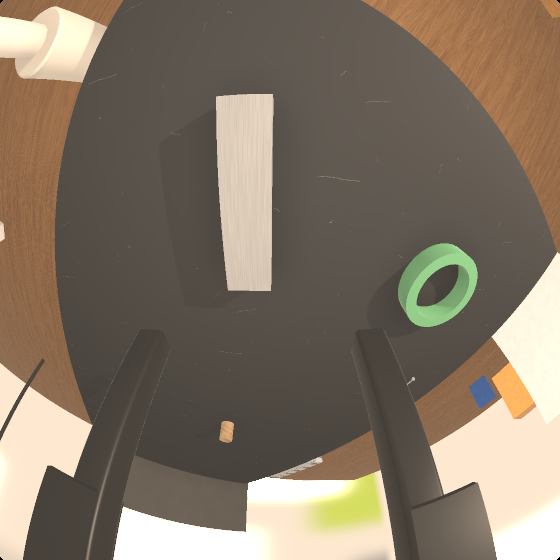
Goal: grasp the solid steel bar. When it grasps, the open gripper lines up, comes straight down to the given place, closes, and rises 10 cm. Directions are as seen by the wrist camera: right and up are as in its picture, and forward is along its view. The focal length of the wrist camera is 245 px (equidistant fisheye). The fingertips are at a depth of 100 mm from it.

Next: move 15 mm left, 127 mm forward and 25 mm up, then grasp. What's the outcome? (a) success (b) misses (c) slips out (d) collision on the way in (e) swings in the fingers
e

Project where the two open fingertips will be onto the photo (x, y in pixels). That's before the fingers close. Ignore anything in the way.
[211, 282] and [297, 281]
